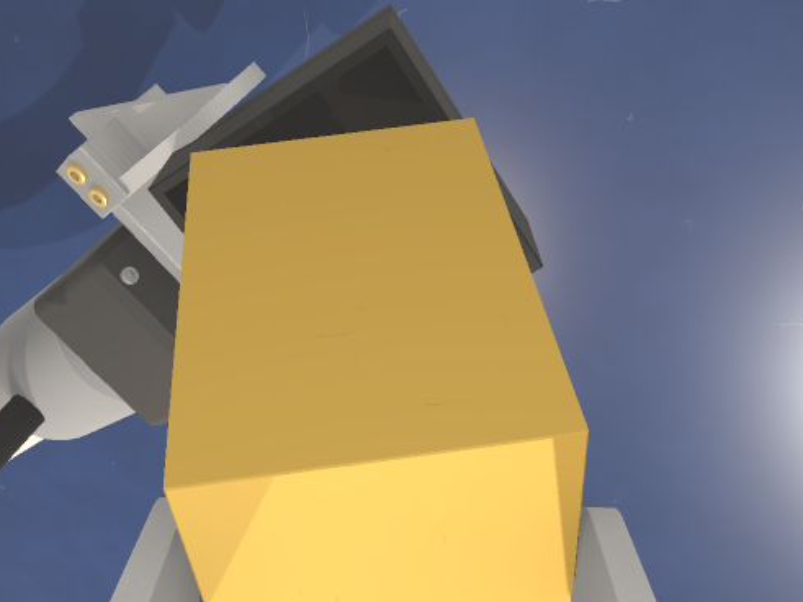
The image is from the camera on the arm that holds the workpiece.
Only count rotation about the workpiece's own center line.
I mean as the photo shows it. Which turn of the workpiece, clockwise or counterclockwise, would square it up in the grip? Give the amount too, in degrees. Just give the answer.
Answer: Clockwise, 5 degrees
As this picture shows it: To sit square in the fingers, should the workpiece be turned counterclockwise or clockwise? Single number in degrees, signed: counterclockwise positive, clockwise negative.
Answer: -5
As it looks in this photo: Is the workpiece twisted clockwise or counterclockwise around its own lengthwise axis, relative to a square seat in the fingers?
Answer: Counterclockwise
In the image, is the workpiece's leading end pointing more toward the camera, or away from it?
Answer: Away
